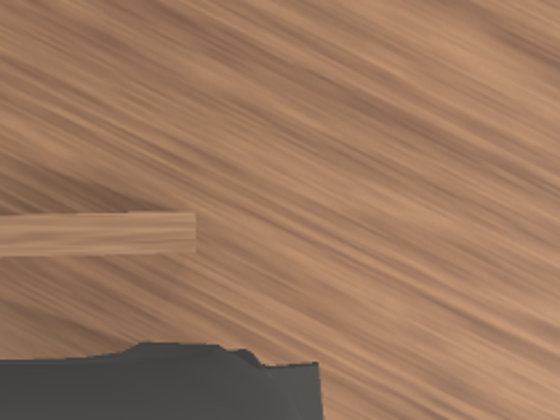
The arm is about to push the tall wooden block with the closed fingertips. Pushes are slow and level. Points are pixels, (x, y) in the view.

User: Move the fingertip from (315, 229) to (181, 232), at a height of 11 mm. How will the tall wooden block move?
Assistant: It slides along with almost no turn.
